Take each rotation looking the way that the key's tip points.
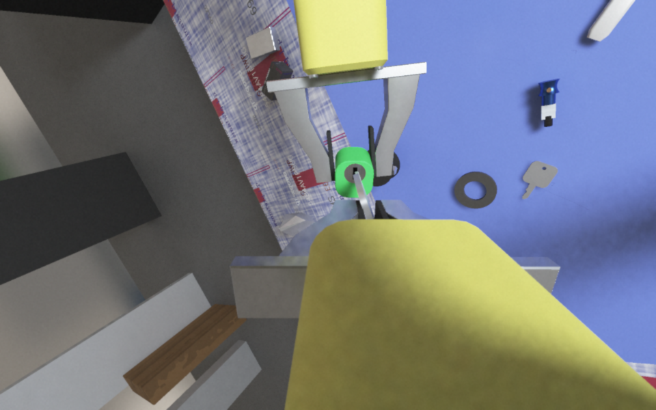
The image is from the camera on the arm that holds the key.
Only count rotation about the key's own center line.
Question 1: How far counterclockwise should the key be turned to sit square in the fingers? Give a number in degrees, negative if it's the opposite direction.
-21

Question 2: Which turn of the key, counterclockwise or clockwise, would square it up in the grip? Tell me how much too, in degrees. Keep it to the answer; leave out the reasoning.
21° clockwise
